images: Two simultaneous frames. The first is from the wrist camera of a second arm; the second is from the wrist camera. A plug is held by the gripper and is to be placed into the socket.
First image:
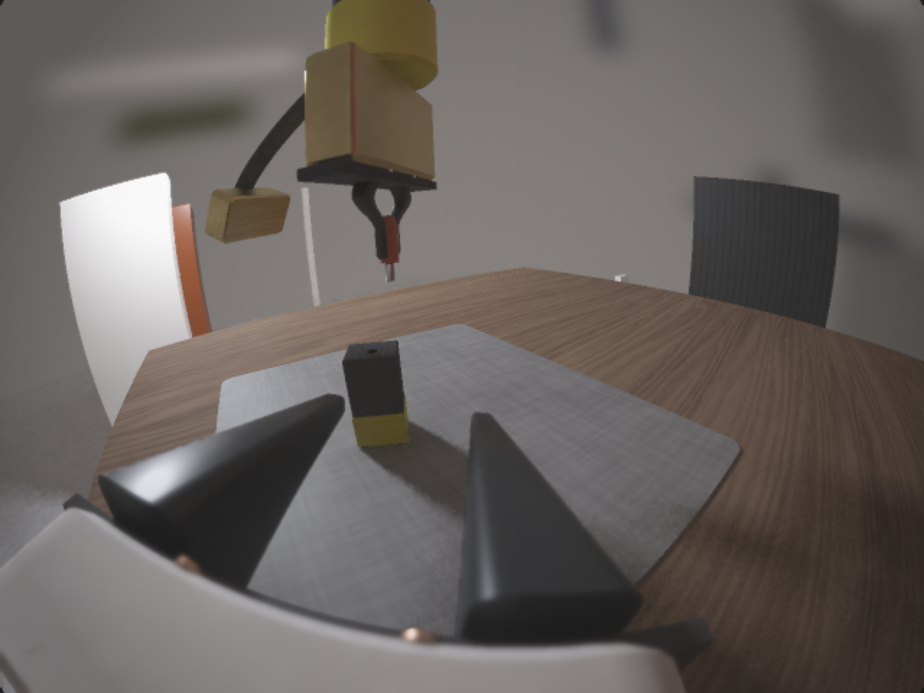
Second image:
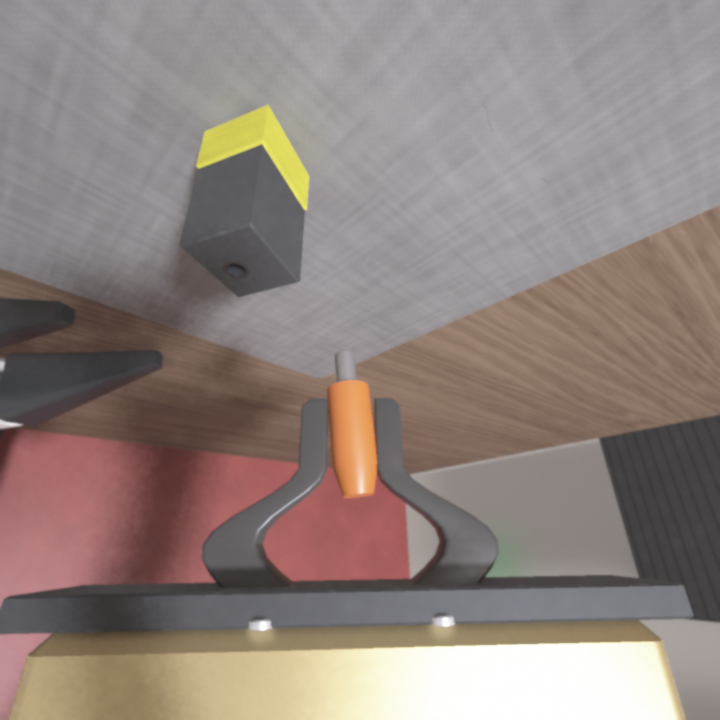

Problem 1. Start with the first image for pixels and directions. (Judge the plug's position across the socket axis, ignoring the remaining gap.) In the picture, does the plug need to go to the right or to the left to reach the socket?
It needs to go to the left.

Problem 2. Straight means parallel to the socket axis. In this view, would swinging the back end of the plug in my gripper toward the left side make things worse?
No

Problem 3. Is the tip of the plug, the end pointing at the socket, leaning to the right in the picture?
No

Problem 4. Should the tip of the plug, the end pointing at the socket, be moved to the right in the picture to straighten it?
Yes

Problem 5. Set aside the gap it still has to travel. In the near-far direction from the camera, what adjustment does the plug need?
Move it nearer the camera.

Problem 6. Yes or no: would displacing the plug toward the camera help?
Yes

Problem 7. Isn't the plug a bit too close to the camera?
No

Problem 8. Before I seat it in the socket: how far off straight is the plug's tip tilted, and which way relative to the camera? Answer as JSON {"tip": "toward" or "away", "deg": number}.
{"tip": "toward", "deg": 5}

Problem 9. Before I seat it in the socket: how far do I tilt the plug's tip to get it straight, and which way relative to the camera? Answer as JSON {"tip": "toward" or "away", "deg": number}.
{"tip": "away", "deg": 5}

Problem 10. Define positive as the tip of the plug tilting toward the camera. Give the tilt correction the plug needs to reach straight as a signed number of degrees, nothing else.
-5
